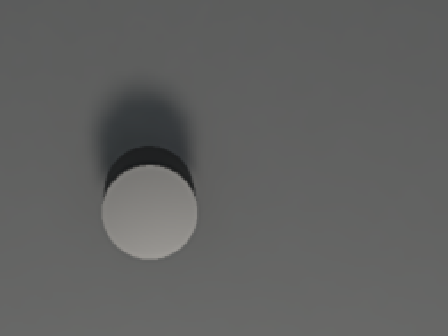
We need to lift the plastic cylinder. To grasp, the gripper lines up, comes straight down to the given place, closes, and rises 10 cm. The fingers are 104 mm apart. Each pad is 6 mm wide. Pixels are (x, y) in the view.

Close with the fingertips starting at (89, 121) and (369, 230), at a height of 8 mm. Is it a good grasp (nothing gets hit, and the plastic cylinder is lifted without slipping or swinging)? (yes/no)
no
